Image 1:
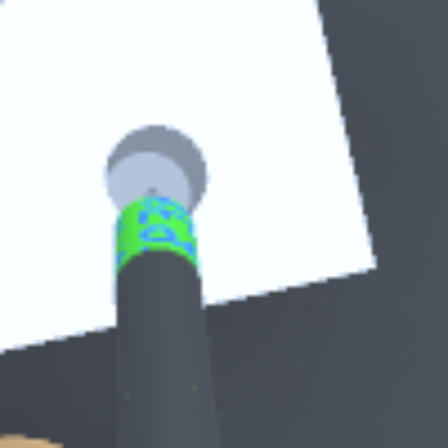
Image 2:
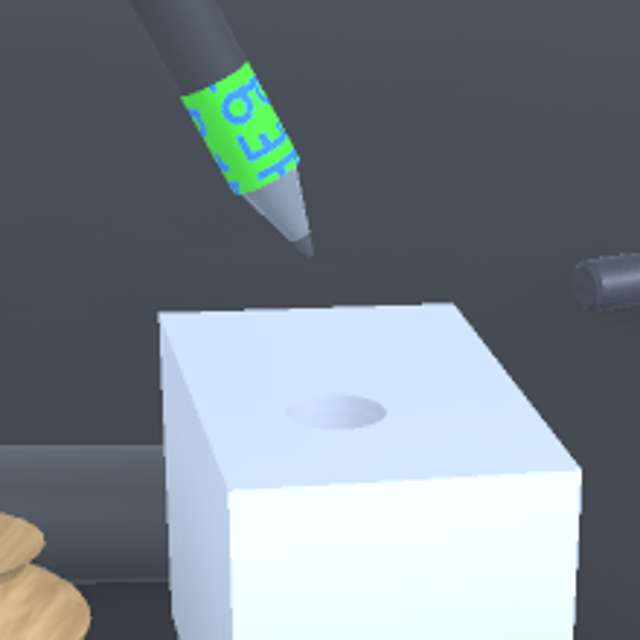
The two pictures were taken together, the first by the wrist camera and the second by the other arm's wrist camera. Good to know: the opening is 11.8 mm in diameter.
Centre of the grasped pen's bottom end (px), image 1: [151, 191]
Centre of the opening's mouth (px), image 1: [156, 176]
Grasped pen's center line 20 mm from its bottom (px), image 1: [157, 277]
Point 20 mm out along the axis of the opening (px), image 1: [162, 164]
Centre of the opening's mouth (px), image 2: [335, 411]
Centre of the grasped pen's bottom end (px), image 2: [310, 256]
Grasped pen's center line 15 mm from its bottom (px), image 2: [245, 136]
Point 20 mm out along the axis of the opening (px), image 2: [334, 244]
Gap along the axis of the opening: 18 mm
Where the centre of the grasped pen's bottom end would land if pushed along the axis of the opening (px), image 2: [311, 407]
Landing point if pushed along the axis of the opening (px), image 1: [146, 201]

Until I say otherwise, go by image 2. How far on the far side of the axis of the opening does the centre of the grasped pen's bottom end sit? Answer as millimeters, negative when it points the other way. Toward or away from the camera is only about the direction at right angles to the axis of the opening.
1

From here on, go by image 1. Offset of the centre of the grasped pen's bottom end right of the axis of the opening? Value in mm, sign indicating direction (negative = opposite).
-1

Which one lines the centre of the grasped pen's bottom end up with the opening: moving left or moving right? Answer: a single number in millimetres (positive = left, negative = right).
-1
